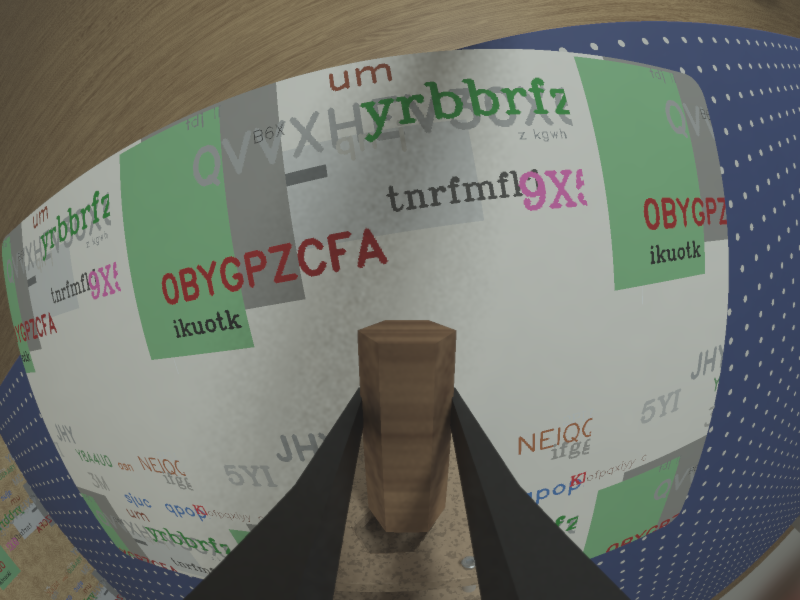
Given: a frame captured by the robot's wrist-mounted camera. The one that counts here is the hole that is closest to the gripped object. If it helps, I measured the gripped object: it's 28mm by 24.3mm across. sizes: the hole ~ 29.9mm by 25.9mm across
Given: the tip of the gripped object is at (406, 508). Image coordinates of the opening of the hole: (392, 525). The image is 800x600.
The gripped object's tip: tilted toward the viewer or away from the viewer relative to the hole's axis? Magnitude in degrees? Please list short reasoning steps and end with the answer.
If it were straight, the gripped object would be seen about 45° from end-on
It's seen about 44° from end-on
Its back end leans 45 - 44 = 1° toward the viewer, so its tip points away from the viewer
Answer: away, 1°
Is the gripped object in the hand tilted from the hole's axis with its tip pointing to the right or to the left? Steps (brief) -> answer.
Tip at (406, 508)
50 mm back along its center line: (406, 389)
If it were straight, that would be at (390, 389)
The difference has a component of 16.3 px to the right
At about 3.37 px/mm, that's 16.3 / 3.37 = 4.8 mm
Its back end leans asin(4.8 / 50) = 6° that way, so its tip points to the left
Answer: left
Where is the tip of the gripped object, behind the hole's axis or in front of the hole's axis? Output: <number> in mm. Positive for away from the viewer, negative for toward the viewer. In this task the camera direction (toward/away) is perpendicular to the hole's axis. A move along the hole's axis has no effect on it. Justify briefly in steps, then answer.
Tip at (406, 508), hole at (392, 525)
Gap along the axis ≈ 5.9 mm
Pushed straight in, it lands at (408, 518)
Its miss has a component of 4.2 px away from the viewer
Scale that way ≈ 1.86 px/mm
Offset = 4.2 / 1.86 = 2.3 mm
Answer: +2.3
